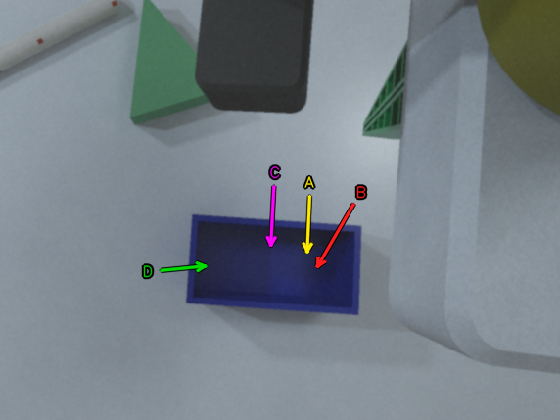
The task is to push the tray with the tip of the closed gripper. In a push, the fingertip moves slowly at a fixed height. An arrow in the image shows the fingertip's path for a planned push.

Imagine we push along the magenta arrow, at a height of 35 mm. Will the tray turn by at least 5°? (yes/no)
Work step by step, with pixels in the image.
The push goes from (273, 186) to (270, 245).
In the image, it goes mostly down.
The center of mass is at (267, 261).
The push's line passes through the center of mass.
Pushing down, through the center of mass, slides it with almost no turn.
Answer: no
